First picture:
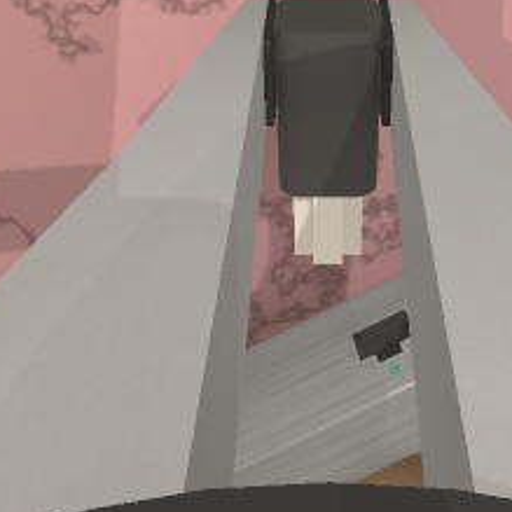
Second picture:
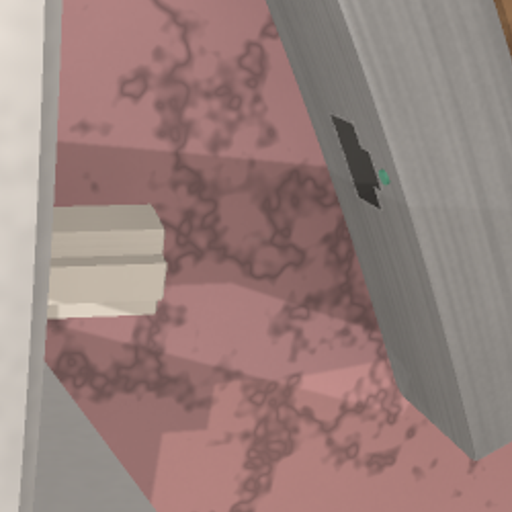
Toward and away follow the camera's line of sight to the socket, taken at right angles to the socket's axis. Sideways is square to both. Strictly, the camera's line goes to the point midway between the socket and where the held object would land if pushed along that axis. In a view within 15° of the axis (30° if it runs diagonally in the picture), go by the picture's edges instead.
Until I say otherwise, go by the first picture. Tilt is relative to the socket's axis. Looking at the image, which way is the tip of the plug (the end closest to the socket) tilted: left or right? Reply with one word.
left
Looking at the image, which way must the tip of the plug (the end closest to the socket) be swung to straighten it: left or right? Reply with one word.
right
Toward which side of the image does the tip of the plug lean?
Left
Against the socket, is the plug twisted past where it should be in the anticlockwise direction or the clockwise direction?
clockwise
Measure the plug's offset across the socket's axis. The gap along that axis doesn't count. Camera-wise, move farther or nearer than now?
Farther
